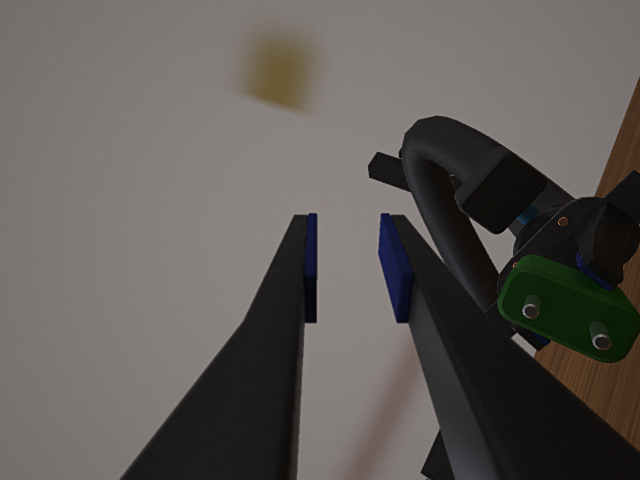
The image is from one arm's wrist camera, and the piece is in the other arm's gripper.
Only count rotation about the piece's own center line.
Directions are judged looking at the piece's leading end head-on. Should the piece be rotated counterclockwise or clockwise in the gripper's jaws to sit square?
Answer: Clockwise
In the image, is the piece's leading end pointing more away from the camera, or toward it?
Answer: Toward
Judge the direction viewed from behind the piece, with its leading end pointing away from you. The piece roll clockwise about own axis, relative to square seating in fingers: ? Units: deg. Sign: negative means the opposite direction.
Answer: +20
